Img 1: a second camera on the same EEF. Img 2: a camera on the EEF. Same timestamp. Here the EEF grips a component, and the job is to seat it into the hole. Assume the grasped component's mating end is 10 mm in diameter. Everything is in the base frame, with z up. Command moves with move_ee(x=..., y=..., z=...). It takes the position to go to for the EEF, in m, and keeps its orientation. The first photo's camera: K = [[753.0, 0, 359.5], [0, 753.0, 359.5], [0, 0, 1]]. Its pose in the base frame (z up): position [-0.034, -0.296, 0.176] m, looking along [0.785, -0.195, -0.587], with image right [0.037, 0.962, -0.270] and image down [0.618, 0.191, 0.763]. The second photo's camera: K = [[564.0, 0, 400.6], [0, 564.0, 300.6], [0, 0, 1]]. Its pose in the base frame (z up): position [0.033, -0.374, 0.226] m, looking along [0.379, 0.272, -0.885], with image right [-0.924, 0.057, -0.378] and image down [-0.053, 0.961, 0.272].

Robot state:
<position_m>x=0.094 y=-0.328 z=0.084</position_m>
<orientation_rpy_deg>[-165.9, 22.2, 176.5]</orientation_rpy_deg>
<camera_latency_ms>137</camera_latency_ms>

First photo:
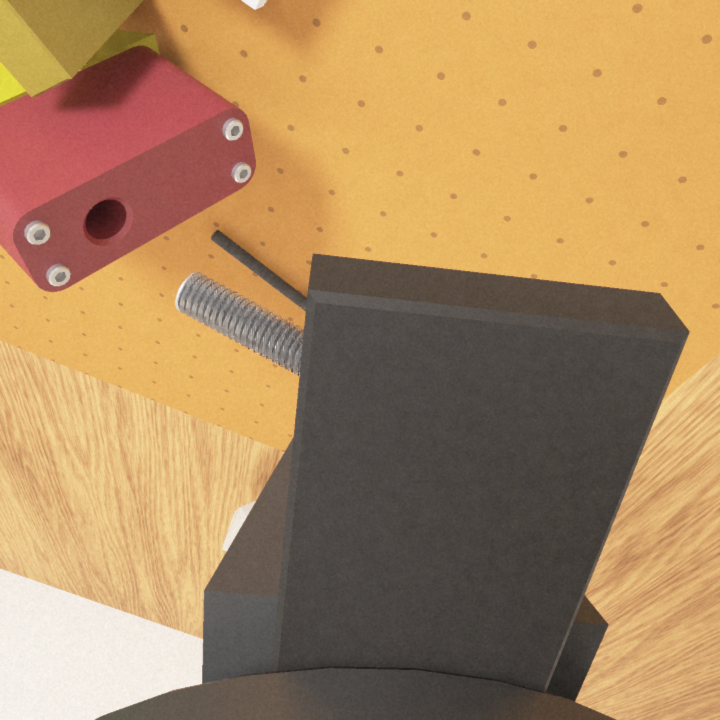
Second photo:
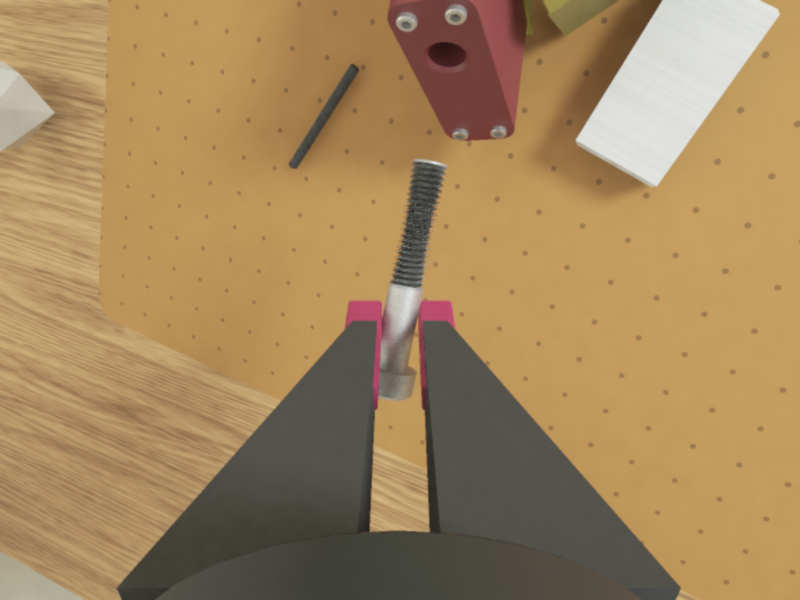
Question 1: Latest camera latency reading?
137 ms

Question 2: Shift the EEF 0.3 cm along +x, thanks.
move_ee(x=0.097, y=-0.328, z=0.084)

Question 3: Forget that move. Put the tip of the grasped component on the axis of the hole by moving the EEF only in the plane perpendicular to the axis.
move_ee(x=0.094, y=-0.328, z=0.085)
